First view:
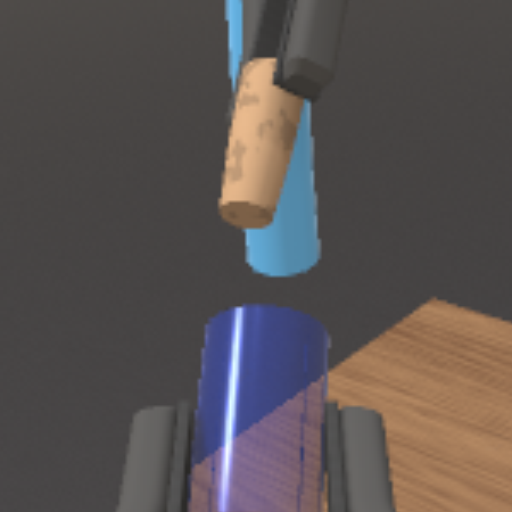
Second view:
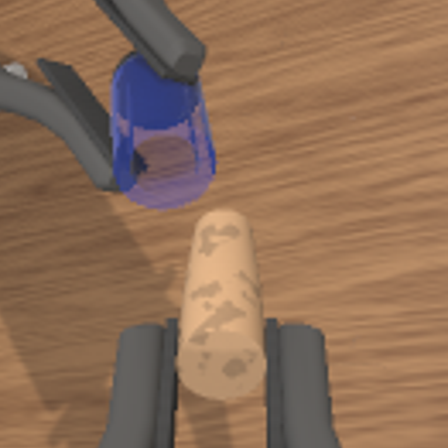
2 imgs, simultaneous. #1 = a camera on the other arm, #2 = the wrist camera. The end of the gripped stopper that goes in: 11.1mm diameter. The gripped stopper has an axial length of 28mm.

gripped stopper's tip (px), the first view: [246, 215]
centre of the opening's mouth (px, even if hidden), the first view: [267, 335]
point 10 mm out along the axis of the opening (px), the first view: [271, 276]
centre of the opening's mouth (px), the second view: [164, 165]
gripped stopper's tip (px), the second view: [223, 233]
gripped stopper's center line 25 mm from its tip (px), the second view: [221, 348]
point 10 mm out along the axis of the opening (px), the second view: [168, 195]
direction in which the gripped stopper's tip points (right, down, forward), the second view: [-0.01, -0.45, 0.90]
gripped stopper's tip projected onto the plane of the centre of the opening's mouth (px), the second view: [208, 154]
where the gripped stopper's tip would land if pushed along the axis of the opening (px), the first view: [233, 351]
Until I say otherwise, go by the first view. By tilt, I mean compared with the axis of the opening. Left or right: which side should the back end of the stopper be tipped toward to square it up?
Left
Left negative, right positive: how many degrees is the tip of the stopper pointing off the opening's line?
-6°
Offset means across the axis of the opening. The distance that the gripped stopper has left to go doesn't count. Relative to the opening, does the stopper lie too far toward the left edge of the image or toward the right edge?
It lies too far toward the left edge.
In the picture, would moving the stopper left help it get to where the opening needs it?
No
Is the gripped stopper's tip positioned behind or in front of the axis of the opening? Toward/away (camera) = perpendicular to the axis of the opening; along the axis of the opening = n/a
behind
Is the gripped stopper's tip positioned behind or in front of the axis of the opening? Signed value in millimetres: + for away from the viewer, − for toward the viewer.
6
